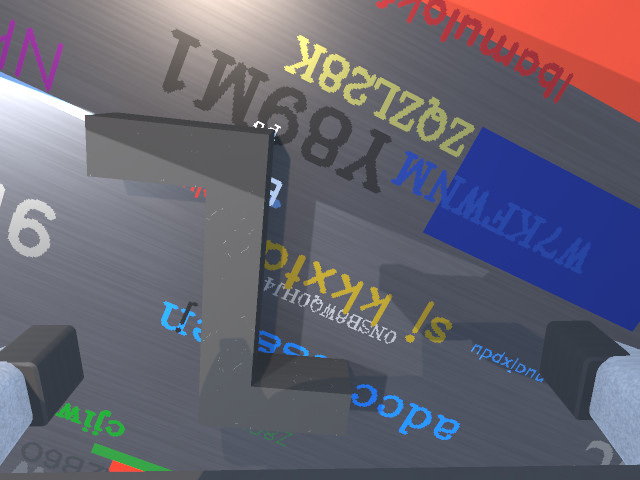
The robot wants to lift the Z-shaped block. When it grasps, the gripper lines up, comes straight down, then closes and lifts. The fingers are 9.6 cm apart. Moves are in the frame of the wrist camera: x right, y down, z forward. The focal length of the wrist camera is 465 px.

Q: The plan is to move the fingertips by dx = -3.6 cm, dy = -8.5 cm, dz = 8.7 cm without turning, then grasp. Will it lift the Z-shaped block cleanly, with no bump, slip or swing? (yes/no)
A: no
